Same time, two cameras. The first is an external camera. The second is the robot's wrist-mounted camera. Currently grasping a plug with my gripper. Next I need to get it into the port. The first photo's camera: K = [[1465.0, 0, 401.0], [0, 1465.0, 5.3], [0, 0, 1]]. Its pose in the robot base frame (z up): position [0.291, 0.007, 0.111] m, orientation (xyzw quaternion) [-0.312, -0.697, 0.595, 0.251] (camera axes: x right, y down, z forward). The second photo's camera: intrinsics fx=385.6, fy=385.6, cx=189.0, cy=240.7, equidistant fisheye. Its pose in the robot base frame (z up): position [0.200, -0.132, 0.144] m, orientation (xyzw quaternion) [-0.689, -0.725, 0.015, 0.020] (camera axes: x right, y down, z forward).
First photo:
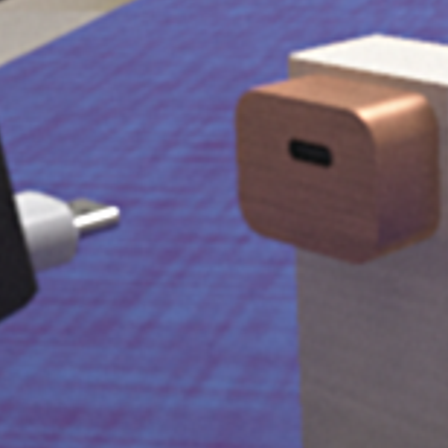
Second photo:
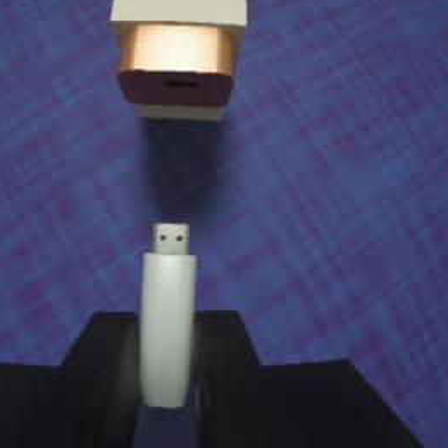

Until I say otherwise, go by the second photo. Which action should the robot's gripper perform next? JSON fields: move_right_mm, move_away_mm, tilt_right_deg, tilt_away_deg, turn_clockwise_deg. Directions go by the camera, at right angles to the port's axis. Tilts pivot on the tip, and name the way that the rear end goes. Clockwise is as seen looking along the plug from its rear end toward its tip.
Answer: {"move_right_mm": 0.3, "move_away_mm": 0.0, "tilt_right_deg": 0, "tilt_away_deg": 0, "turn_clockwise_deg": 0}
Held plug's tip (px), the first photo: (100,212)
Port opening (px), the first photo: (310,153)
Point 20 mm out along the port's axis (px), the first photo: (196,186)
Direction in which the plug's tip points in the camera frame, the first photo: [0.68, -0.14, 0.72]
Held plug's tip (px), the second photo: (172,223)
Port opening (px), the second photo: (181,84)
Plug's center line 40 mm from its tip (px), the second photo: (164,394)
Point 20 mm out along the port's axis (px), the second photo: (177,161)
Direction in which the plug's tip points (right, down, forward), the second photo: [0.05, -1.00, 0.05]
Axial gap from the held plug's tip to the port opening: 3.46 cm
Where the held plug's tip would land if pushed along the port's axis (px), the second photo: (180,84)
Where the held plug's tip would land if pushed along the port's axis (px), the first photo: (308,152)
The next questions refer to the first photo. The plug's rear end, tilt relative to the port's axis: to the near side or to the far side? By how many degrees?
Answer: 0°
